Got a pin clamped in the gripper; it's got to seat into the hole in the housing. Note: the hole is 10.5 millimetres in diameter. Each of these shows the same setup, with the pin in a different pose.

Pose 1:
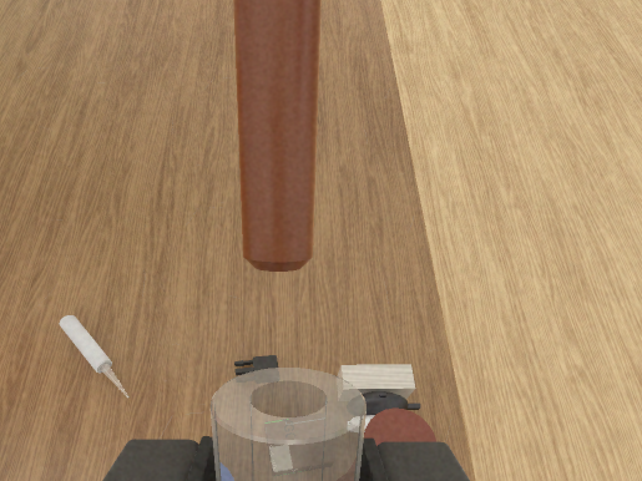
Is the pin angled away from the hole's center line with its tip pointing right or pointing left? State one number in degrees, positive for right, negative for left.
0.0
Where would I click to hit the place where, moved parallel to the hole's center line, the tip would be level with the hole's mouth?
(278, 389)

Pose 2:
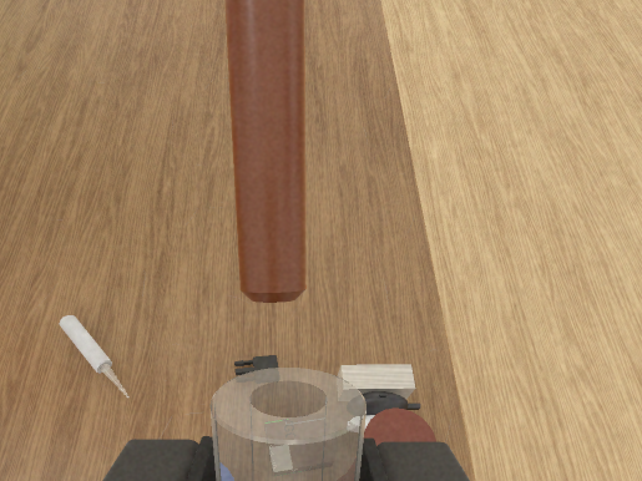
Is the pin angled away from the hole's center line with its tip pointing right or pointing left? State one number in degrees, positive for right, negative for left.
+1.5
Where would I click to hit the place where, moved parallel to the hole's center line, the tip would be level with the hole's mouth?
(274, 386)

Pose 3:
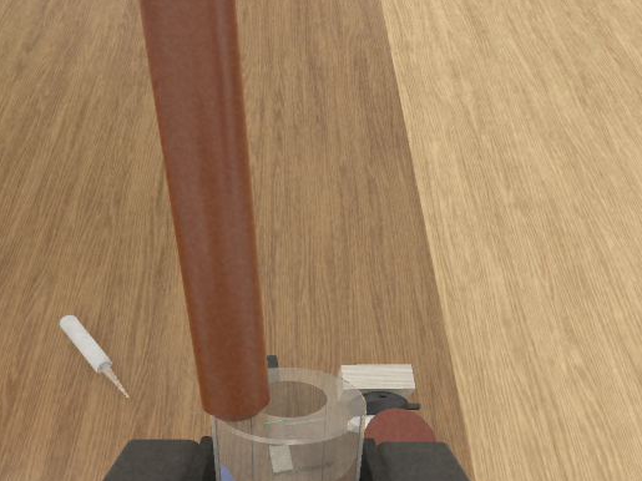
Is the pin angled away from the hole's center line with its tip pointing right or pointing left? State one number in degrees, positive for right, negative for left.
+3.8
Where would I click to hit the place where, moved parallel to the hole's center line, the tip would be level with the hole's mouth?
(237, 413)

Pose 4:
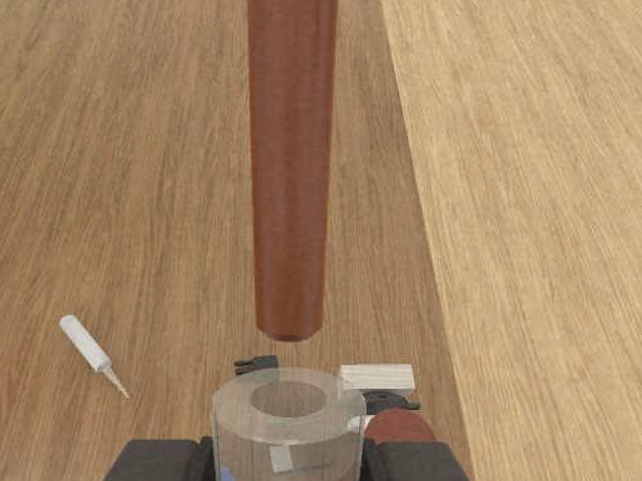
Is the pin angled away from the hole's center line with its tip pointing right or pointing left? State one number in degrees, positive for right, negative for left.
0.0
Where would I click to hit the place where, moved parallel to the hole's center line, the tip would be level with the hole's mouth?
(288, 397)

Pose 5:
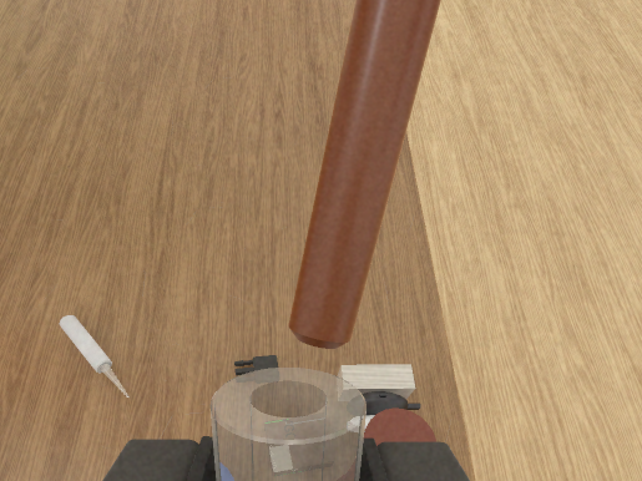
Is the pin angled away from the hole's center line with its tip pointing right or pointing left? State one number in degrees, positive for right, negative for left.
-10.8
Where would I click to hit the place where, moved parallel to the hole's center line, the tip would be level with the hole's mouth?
(315, 390)
